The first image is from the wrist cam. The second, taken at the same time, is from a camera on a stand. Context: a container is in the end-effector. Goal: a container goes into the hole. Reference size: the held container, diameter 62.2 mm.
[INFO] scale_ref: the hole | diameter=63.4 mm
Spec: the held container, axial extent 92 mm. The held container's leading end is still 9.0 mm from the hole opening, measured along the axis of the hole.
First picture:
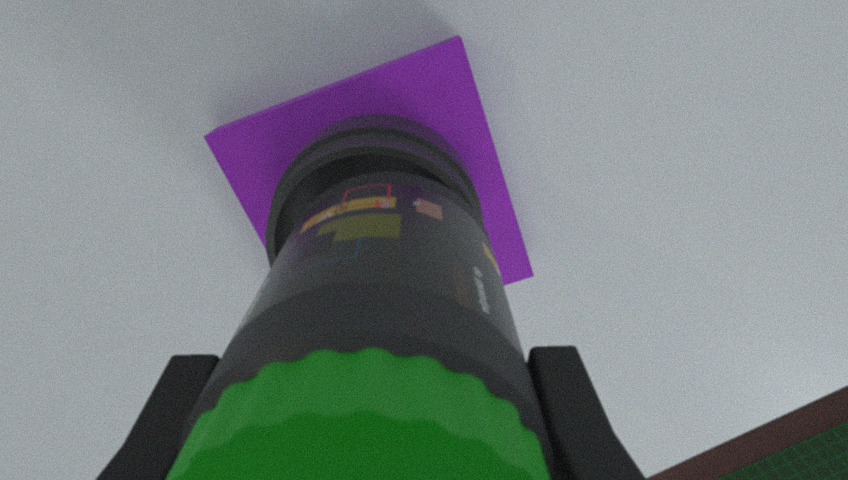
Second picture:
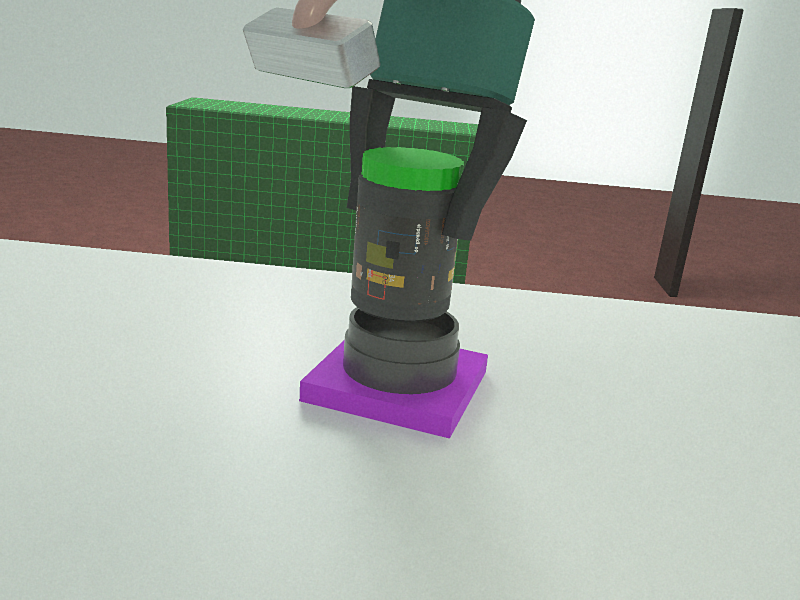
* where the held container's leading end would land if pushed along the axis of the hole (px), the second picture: (398, 316)
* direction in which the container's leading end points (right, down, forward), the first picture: [-0.01, -0.42, 0.91]
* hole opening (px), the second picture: (404, 319)
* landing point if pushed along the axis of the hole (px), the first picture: (392, 254)
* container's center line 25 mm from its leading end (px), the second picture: (403, 265)
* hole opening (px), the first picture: (374, 250)
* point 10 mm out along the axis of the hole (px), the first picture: (372, 265)
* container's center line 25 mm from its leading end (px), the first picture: (386, 312)
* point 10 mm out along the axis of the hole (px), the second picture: (405, 304)
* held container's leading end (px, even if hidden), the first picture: (391, 267)
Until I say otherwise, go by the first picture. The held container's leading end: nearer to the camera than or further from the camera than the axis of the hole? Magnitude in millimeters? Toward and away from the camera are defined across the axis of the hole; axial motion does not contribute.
1 mm further
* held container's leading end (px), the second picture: (400, 303)
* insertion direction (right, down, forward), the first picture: [-0.02, -0.43, 0.90]
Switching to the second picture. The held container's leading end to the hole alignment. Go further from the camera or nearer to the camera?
nearer
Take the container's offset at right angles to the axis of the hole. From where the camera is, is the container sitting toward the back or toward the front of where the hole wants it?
back
